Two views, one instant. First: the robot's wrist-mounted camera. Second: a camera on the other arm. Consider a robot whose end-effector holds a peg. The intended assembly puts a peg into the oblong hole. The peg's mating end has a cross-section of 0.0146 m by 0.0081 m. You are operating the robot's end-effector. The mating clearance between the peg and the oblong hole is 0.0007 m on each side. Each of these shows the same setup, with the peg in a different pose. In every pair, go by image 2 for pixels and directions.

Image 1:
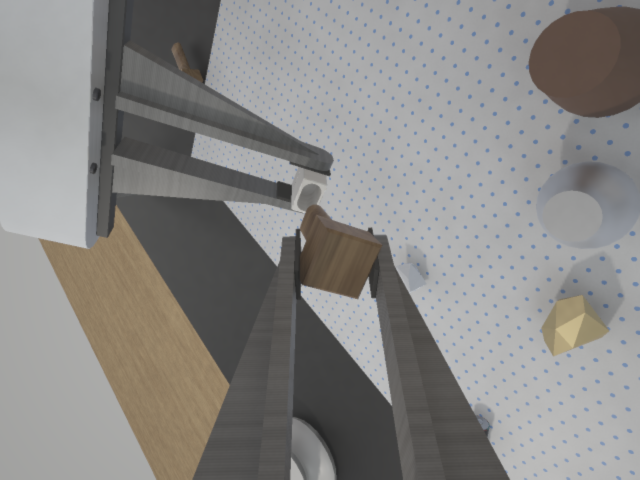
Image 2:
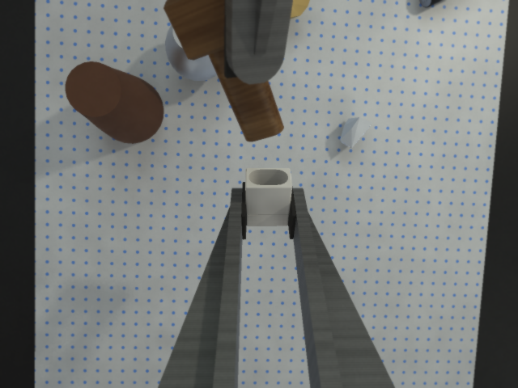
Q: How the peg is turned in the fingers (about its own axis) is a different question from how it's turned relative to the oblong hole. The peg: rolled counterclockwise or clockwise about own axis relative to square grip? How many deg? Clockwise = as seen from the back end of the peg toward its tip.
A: 22.8 deg clockwise

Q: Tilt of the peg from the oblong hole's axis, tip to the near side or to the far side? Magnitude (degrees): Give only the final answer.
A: 3.1 deg to the near side

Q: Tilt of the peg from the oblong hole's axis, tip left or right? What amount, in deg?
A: 20.2 deg right

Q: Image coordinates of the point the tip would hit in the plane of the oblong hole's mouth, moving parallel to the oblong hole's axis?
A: (263, 176)

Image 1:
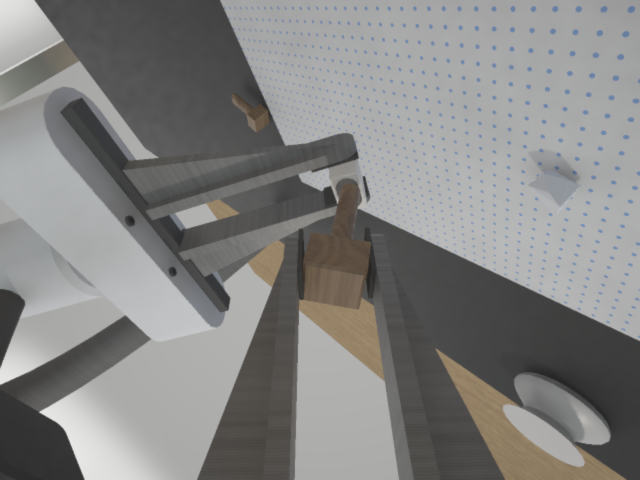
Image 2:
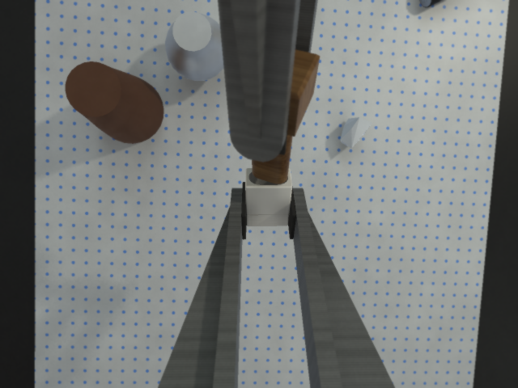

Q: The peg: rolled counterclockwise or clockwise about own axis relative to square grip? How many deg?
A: 4.2 deg clockwise

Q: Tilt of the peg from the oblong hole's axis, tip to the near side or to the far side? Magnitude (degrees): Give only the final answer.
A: 11.3 deg to the far side

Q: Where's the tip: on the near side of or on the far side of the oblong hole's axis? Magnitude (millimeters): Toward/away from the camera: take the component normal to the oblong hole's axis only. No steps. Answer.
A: 0.0 mm

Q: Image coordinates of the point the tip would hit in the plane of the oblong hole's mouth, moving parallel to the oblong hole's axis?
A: (269, 177)

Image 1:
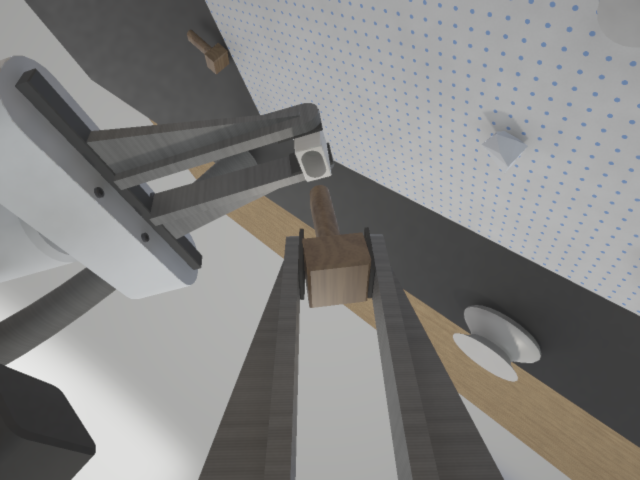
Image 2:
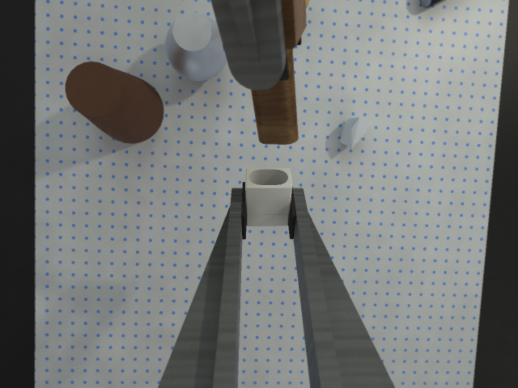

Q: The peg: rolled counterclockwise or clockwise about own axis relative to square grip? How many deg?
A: 0.5 deg counterclockwise

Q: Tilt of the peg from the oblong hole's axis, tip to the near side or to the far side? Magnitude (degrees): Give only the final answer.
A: 4.4 deg to the near side

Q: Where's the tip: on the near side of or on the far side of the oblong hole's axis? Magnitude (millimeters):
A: 0.3 mm to the far side

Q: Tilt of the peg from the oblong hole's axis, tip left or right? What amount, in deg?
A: 8.6 deg right

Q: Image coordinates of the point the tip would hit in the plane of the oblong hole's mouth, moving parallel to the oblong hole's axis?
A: (276, 176)

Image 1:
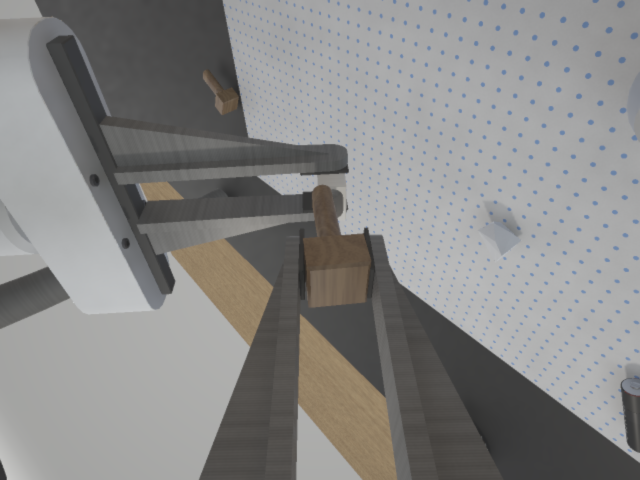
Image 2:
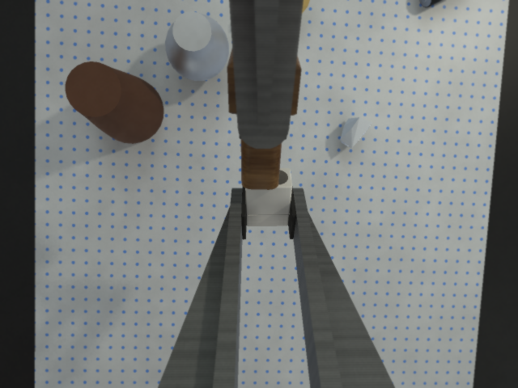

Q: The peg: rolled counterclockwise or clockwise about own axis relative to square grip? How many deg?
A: 0.0 deg

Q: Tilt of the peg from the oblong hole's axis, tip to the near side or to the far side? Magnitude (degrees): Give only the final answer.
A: 5.5 deg to the near side

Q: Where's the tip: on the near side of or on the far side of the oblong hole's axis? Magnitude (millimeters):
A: 4.5 mm to the near side

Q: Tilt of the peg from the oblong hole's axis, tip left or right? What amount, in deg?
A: 0.7 deg left

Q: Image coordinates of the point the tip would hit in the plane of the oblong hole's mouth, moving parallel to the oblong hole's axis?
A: (260, 184)

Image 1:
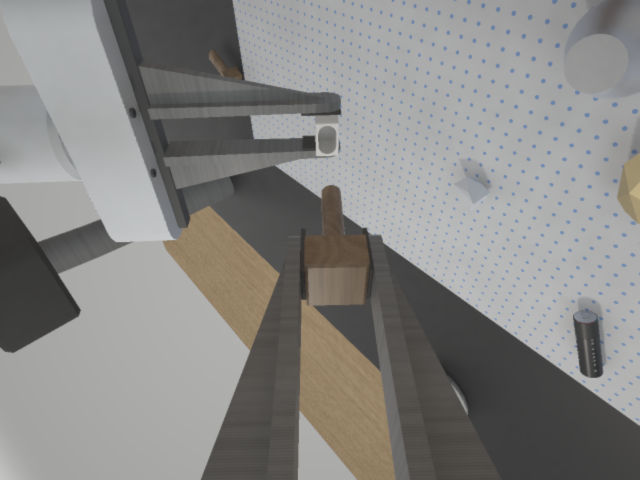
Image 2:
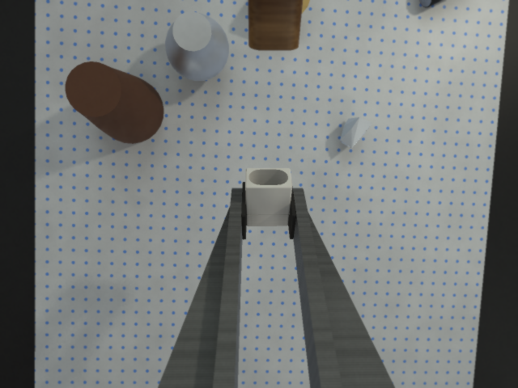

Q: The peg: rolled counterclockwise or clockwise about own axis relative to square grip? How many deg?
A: 0.0 deg

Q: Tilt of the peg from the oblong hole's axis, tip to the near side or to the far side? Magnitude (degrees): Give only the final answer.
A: 0.0 deg

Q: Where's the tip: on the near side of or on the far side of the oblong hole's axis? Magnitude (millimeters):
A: 0.0 mm

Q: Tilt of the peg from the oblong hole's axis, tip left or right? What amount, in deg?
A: 0.0 deg

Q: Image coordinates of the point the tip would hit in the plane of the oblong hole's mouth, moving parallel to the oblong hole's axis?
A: (268, 177)
